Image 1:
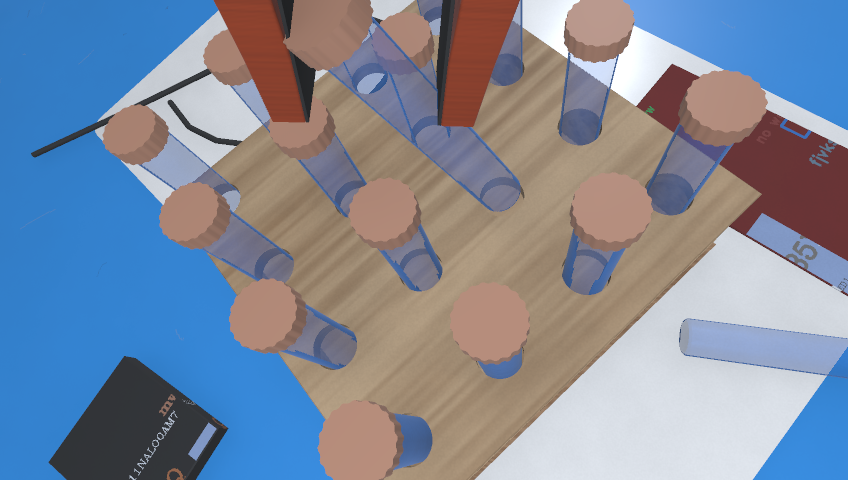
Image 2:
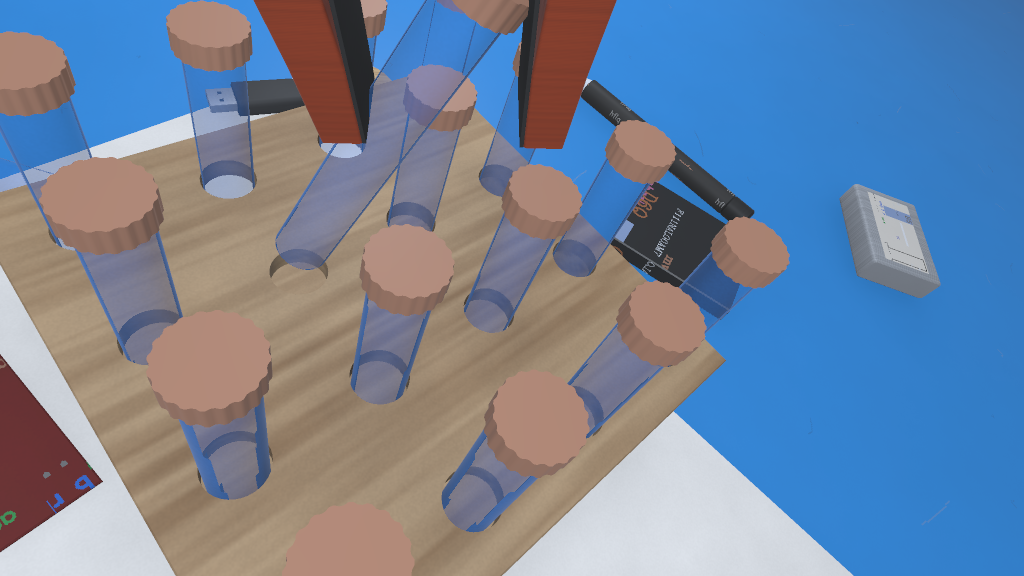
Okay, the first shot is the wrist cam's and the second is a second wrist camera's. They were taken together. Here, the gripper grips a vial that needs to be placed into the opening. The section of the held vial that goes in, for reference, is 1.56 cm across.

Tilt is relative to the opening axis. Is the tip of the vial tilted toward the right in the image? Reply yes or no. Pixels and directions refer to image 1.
yes
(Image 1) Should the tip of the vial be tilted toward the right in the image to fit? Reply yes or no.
no
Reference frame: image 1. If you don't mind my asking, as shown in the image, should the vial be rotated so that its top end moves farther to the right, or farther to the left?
Its top end should move 20° farther to the right.
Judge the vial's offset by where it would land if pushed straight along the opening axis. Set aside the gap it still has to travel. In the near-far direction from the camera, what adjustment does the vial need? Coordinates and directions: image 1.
Move it farther from the camera.
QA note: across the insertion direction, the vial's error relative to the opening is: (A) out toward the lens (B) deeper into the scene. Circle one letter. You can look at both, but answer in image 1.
A
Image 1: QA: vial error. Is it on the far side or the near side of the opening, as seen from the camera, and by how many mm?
Near side, 2.4 mm
